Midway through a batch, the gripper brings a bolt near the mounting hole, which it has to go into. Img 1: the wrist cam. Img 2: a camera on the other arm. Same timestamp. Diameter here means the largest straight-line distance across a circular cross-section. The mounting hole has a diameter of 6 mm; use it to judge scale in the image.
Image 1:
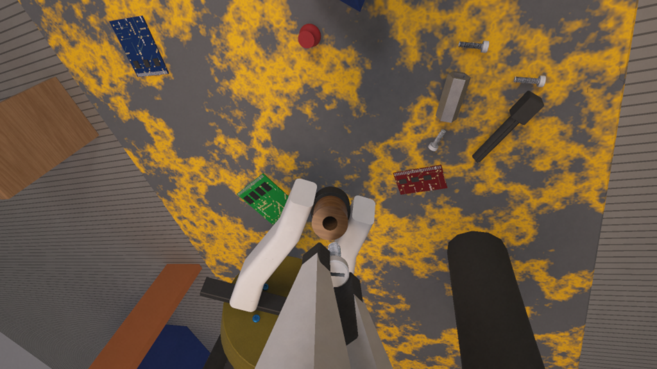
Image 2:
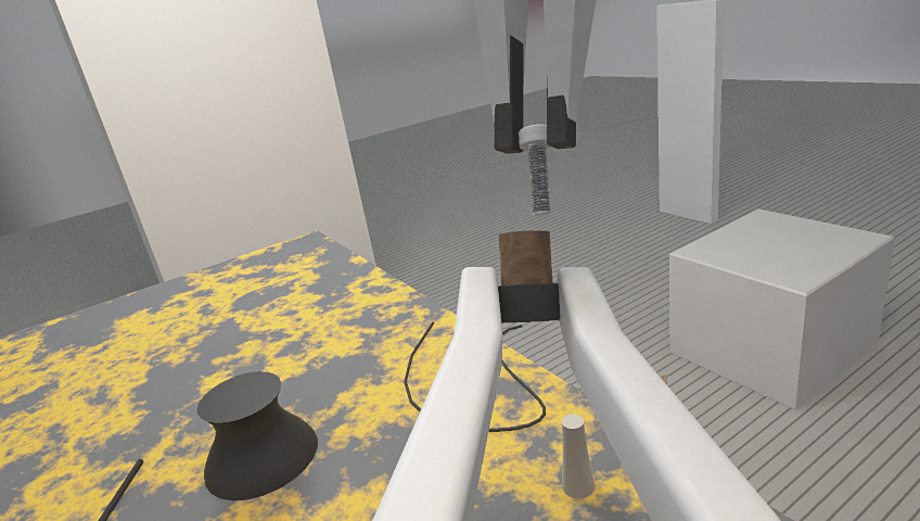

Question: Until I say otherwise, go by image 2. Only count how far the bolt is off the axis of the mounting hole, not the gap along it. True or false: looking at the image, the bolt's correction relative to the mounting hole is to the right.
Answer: False

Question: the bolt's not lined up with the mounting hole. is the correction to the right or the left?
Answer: to the left

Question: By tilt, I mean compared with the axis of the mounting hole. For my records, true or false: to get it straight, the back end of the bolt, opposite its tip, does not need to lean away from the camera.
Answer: True

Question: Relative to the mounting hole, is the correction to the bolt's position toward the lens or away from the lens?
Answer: Away from the lens
